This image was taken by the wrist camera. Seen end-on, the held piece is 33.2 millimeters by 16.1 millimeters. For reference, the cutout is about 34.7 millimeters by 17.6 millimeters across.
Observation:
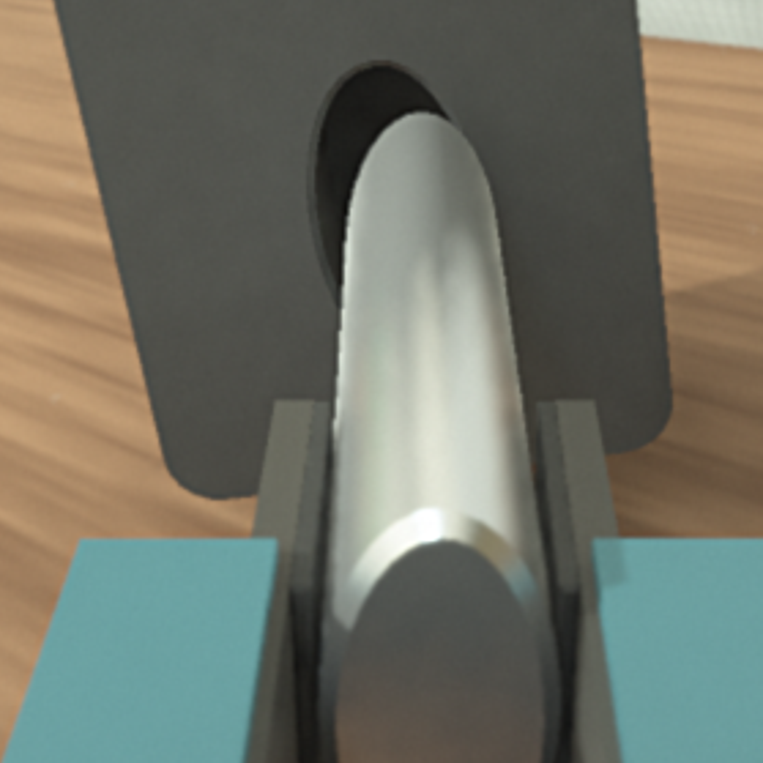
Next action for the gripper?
Swing the held piece's tail end 2.1 degrees to the near side, pivoting on its leading end. Roll it 7.9 degrees counterclockwise, as seen from its tail end. Move the held piece 2.7 mm left and 1.9 mm to the near side. Then slide it straight in.
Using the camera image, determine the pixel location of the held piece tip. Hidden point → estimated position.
(422, 255)
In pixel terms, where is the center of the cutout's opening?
(398, 220)
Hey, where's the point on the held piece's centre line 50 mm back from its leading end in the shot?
(432, 532)
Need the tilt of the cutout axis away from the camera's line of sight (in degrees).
22.4 degrees
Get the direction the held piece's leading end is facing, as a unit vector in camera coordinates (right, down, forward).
[-0.02, -0.44, 0.90]
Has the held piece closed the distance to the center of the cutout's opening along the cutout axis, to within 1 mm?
no
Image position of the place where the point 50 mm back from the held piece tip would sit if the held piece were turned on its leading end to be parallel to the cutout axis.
(416, 512)
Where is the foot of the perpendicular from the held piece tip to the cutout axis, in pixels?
(397, 237)
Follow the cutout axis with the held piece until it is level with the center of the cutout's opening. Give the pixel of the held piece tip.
(422, 237)
